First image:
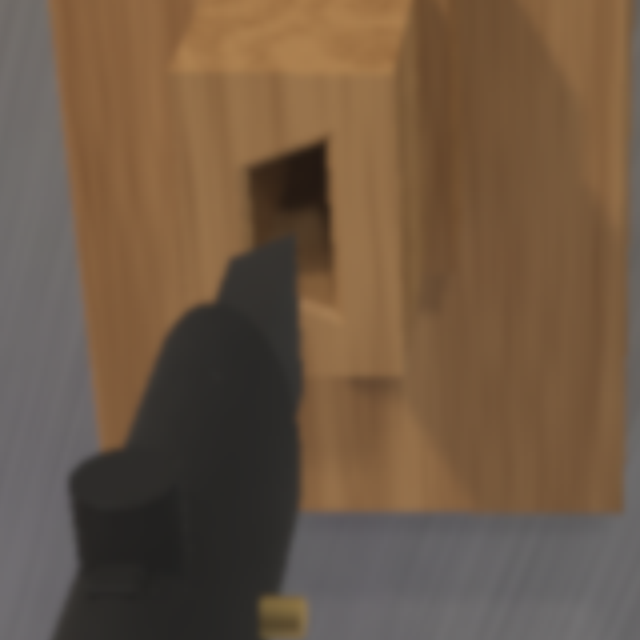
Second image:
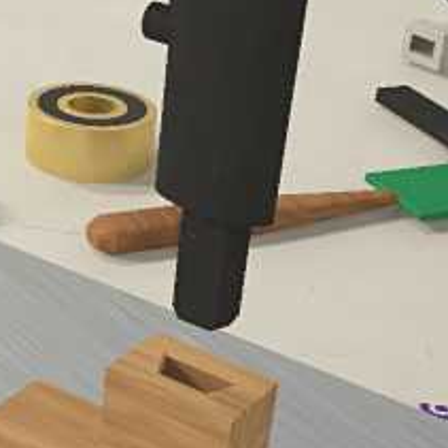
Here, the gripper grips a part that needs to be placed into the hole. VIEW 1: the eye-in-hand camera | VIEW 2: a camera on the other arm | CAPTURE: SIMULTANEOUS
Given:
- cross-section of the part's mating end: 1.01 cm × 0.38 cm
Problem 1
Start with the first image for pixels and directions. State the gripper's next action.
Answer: It's lined up and straight, so slide it straight in.
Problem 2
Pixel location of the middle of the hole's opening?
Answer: x=290, y=229
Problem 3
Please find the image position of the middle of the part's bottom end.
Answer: x=271, y=294
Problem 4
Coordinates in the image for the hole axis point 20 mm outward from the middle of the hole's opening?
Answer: x=242, y=393
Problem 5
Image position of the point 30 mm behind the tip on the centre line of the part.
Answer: x=182, y=598
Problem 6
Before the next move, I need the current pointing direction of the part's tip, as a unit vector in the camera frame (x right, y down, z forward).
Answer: [0.00, -0.48, 0.88]
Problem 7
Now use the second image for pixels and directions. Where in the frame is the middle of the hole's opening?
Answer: x=192, y=374
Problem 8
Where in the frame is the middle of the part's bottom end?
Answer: x=199, y=321
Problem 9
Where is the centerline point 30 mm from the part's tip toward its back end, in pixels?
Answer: x=224, y=108
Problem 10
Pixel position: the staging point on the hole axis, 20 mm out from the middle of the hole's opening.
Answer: x=208, y=245
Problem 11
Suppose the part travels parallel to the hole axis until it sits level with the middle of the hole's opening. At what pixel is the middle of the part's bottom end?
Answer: x=192, y=374
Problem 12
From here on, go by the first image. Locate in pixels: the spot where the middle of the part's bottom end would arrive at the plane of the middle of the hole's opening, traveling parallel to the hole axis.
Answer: x=290, y=229
